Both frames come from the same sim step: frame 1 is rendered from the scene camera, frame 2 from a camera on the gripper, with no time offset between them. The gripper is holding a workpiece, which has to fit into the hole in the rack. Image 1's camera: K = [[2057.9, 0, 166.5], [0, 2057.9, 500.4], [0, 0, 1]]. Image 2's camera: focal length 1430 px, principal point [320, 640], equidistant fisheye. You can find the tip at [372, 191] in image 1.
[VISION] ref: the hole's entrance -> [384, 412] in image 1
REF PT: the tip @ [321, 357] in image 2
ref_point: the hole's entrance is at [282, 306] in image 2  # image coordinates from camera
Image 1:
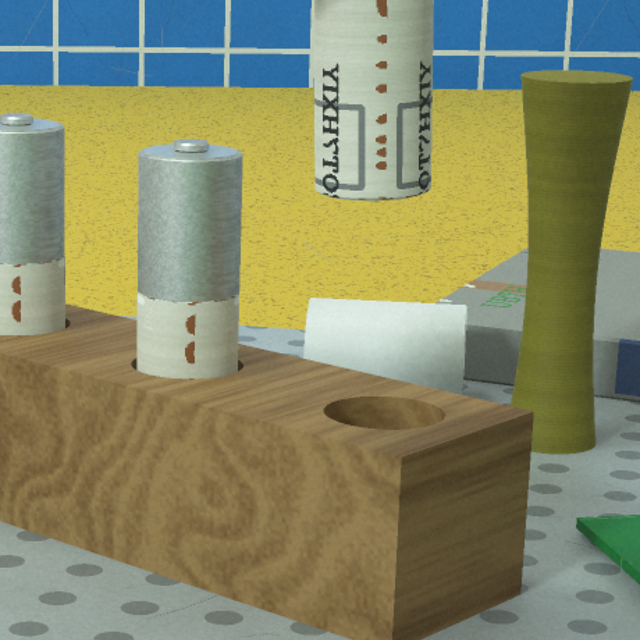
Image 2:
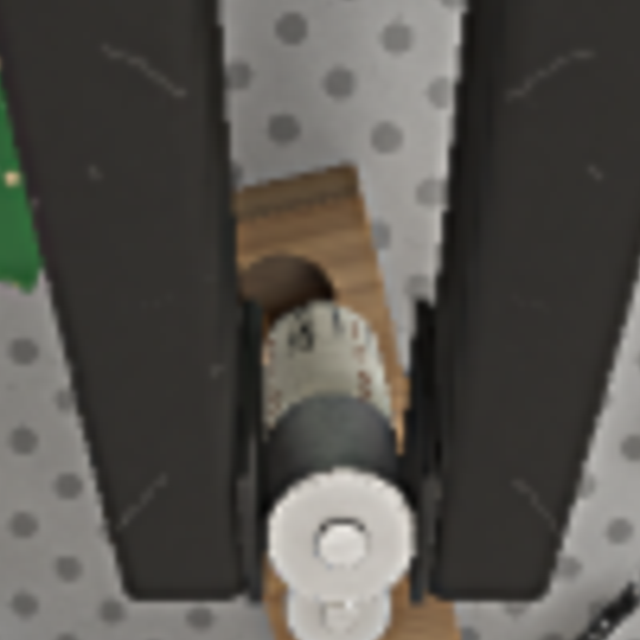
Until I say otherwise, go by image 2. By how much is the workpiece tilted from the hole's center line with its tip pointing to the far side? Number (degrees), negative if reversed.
-1
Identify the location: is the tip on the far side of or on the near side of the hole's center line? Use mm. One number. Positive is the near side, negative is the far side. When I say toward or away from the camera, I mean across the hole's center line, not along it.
2.6
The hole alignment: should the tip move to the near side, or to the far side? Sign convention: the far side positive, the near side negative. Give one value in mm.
2.6
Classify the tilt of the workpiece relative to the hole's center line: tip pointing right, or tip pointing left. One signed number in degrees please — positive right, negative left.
-2
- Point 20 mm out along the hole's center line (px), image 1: [391, 261]
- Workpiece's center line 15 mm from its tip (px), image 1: [373, 68]
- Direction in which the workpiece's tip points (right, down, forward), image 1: [0.03, 0.95, 0.32]
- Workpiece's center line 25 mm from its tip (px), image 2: [330, 435]
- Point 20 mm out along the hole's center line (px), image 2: [278, 350]
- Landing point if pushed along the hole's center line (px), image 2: [321, 290]
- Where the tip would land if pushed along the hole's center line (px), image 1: [362, 423]
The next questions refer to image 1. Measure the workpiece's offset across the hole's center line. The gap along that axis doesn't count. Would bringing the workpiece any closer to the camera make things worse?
Yes
